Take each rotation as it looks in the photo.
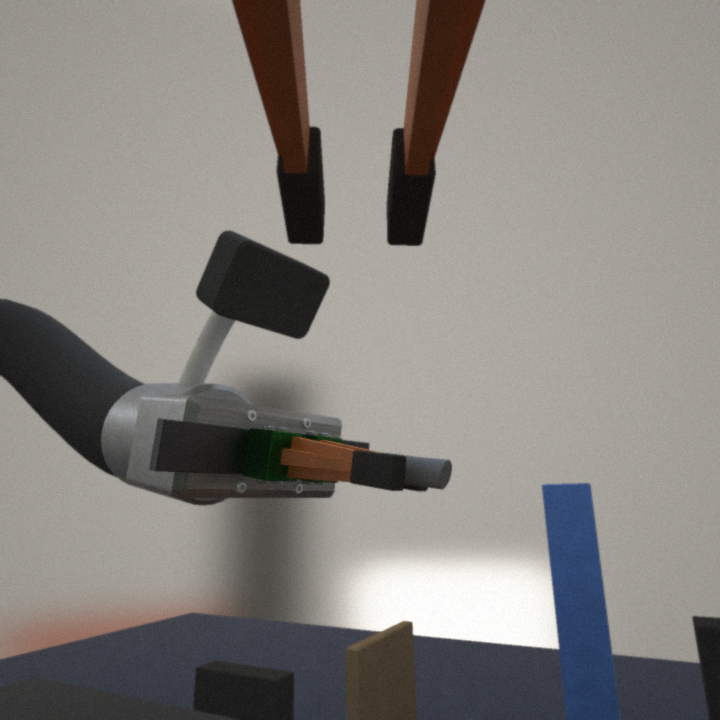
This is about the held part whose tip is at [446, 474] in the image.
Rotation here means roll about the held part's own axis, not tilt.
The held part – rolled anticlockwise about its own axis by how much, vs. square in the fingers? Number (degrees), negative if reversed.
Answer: -25
